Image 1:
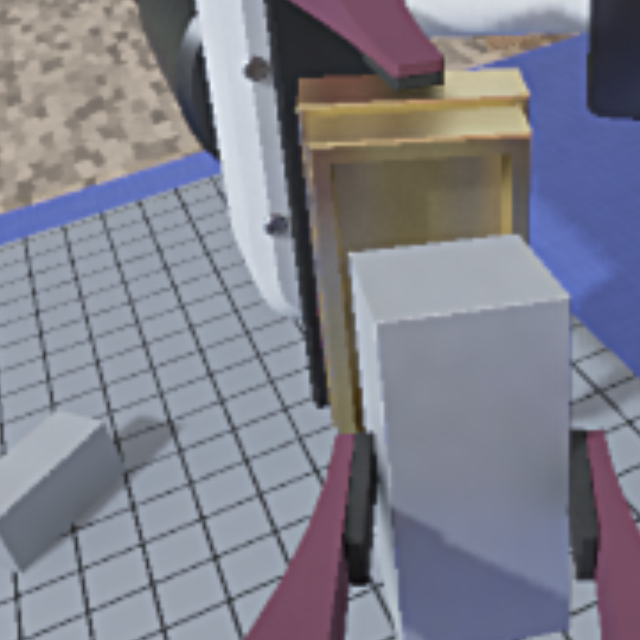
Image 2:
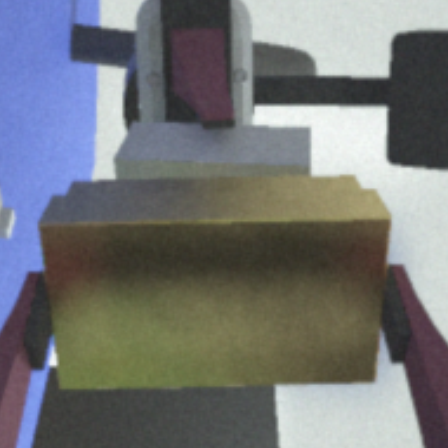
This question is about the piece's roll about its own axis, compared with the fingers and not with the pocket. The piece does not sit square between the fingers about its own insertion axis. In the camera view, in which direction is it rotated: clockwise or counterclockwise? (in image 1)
Counterclockwise
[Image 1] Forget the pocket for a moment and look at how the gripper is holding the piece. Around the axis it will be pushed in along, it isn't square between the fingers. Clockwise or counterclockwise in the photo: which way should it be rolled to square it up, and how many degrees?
clockwise, 1.6 degrees
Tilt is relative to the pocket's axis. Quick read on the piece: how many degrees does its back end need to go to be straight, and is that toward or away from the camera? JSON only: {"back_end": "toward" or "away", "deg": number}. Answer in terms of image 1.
{"back_end": "away", "deg": 7.0}
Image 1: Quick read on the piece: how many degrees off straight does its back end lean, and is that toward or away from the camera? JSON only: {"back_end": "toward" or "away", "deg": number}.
{"back_end": "toward", "deg": 7.0}
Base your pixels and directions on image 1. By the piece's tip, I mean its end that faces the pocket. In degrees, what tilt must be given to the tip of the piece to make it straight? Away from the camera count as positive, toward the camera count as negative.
-7.0°
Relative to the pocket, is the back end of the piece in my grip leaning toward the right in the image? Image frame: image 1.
Yes
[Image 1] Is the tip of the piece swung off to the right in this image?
No.
